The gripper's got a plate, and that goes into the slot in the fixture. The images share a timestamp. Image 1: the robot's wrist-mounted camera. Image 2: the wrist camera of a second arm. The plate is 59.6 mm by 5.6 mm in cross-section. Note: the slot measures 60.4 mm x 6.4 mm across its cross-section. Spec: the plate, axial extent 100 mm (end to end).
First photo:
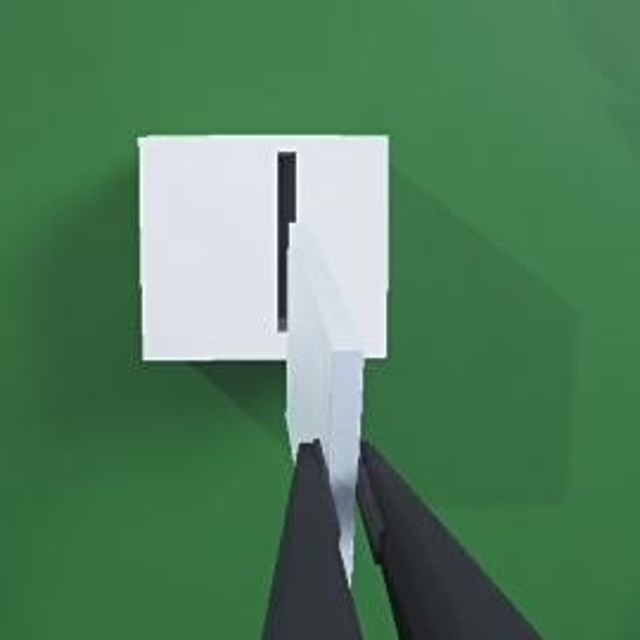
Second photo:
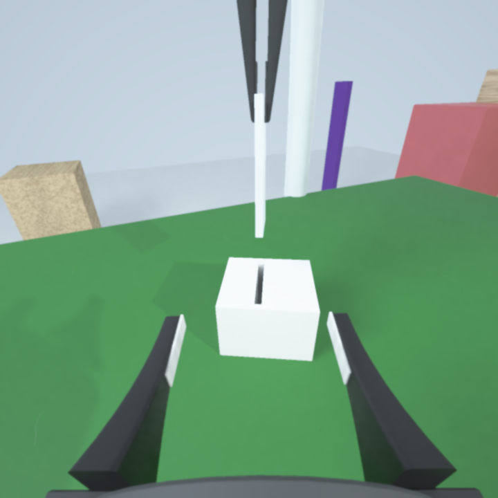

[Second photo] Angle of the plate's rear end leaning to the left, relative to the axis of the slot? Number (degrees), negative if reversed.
1

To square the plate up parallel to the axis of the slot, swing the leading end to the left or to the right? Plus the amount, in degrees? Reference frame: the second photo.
Left, 1°

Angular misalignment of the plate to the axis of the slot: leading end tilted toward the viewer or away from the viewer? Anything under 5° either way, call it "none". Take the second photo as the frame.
Toward

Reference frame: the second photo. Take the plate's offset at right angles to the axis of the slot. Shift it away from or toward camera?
Toward

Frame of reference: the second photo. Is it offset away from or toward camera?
Away
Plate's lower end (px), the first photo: [297, 323]
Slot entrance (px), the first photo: [287, 242]
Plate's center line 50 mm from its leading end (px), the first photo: [315, 391]
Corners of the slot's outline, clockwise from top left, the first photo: [277, 151], [296, 151], [296, 332], [277, 332]
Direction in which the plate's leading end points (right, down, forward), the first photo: [-0.04, -0.41, 0.91]
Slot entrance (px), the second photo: [259, 281]
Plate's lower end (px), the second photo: [260, 228]
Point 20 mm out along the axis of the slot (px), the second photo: [259, 263]
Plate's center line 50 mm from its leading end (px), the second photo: [260, 169]
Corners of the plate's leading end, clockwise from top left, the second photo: [259, 220], [265, 220], [262, 237], [255, 237]
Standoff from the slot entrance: 44 mm
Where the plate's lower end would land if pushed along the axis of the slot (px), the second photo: [260, 268]
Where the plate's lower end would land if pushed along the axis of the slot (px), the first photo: [288, 305]
